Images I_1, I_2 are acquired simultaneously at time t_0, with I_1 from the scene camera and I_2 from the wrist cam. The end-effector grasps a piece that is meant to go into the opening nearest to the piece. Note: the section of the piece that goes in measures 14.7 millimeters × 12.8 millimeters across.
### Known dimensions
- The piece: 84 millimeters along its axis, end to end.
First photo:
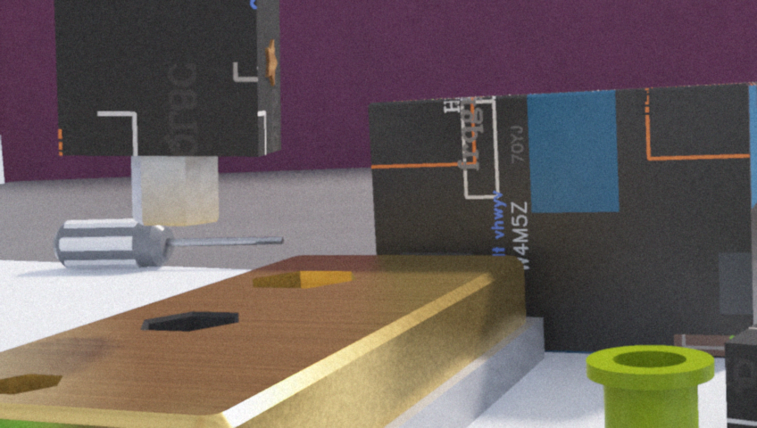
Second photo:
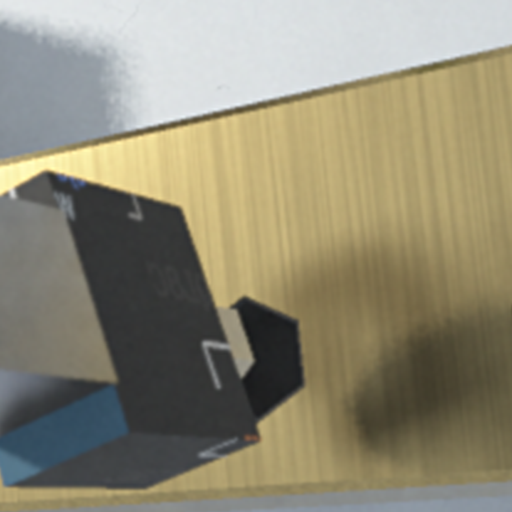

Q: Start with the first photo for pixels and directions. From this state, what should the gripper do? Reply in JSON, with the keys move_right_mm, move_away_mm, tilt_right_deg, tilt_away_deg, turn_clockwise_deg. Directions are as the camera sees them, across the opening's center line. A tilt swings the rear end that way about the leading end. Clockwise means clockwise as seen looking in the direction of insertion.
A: {"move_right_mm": 1.3, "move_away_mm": 2.4, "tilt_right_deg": -3, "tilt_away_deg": 1, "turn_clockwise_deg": 16}
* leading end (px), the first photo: (175, 221)
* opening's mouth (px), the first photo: (190, 321)
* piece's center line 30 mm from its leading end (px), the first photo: (171, 39)
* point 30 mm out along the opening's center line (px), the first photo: (178, 145)
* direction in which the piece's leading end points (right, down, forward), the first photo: [0.00, 0.99, 0.11]
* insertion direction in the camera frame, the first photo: [0.05, 0.99, 0.10]
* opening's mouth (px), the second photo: (250, 359)
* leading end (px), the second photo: (207, 353)
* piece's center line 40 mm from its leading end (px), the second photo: (36, 329)
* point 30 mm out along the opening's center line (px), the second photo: (142, 355)
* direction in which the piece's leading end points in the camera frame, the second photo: [0.63, 0.11, 0.77]
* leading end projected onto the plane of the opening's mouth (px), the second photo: (267, 356)
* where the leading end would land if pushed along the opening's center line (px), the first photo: (183, 324)
